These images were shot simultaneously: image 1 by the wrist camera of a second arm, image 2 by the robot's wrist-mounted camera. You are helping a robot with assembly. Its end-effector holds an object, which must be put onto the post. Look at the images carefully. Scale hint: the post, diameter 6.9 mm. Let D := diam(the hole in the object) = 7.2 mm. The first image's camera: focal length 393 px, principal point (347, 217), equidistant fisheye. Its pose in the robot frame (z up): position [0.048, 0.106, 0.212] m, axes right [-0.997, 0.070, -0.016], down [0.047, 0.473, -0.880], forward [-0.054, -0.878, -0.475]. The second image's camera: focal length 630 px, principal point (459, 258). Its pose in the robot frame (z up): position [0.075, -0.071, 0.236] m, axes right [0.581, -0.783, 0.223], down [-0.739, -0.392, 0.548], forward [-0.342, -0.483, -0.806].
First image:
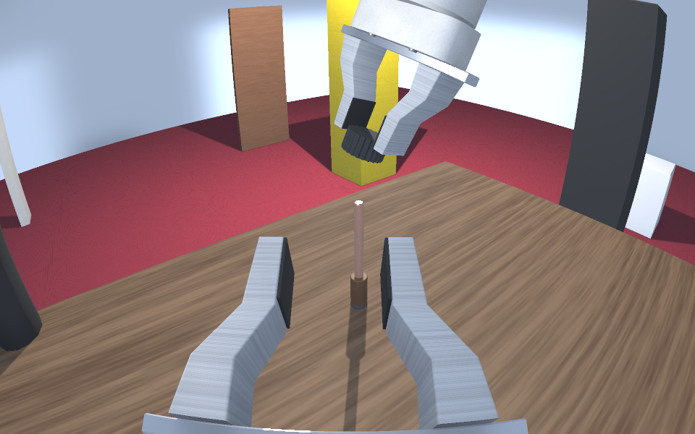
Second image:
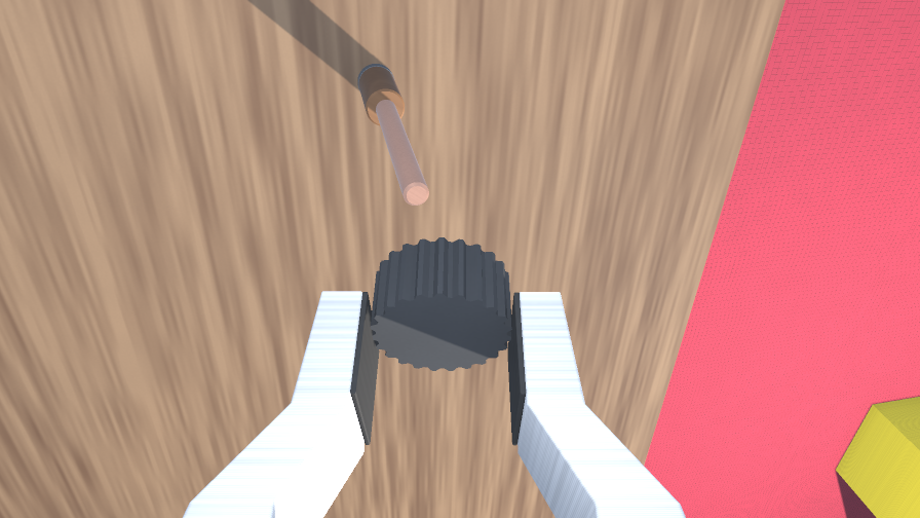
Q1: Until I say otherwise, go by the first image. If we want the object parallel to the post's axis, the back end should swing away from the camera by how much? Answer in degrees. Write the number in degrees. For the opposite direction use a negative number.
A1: -2
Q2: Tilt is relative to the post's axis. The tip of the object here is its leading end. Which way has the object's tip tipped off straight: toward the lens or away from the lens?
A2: Toward the lens, by 2°.
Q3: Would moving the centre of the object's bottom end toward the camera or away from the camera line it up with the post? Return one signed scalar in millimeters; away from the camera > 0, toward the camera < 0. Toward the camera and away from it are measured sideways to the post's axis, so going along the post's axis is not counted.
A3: -1.5
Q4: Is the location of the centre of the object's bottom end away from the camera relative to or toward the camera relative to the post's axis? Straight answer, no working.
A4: away
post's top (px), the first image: (358, 202)
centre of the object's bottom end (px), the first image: (361, 153)
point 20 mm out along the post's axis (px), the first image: (358, 175)
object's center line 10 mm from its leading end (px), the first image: (367, 139)
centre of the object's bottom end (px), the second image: (442, 281)
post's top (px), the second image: (416, 195)
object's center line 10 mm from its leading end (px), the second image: (441, 319)
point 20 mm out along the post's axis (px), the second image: (430, 235)
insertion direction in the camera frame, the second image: [-0.22, -0.55, 0.81]
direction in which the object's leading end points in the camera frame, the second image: [0.00, -0.77, 0.63]
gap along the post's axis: 35.1 mm
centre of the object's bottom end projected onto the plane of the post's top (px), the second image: (415, 204)
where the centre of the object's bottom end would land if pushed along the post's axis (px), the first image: (361, 201)
